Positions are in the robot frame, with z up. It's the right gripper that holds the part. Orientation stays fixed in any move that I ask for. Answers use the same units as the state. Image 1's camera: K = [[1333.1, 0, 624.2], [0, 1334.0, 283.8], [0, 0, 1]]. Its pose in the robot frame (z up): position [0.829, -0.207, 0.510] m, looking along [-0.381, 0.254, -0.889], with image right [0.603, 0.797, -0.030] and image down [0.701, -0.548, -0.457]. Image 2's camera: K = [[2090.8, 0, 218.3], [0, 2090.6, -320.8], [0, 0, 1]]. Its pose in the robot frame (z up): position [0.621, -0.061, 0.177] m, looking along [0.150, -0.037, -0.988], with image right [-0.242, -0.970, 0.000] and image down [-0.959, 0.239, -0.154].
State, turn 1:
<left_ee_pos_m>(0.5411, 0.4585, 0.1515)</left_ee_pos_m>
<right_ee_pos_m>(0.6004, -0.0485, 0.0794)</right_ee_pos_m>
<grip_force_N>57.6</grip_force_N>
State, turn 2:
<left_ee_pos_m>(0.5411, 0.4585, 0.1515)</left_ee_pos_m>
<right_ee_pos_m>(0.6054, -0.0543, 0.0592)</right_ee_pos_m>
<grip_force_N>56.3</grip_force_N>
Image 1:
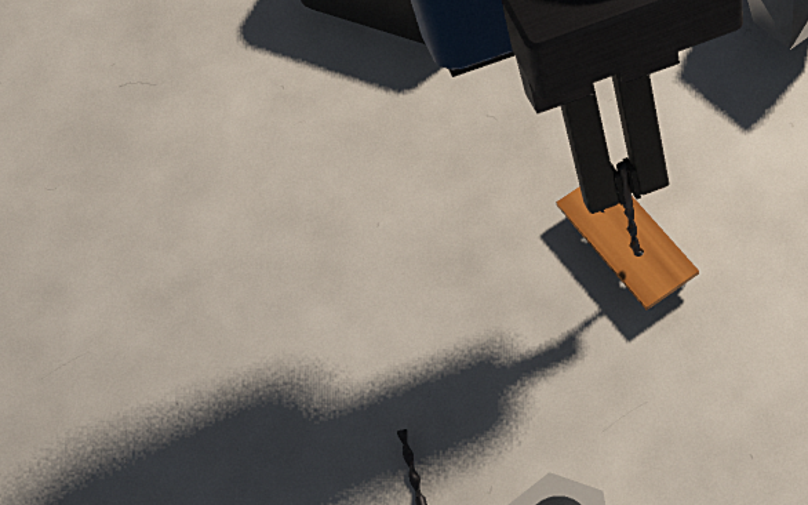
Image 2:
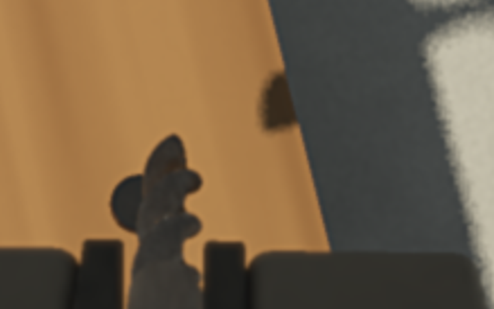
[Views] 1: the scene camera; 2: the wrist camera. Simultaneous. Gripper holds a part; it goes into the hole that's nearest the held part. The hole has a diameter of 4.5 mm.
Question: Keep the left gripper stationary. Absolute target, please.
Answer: (0.5411, 0.4585, 0.1515)
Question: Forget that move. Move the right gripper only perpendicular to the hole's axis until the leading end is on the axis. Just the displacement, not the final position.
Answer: (-0.0030, 0.0036, 0.0000)
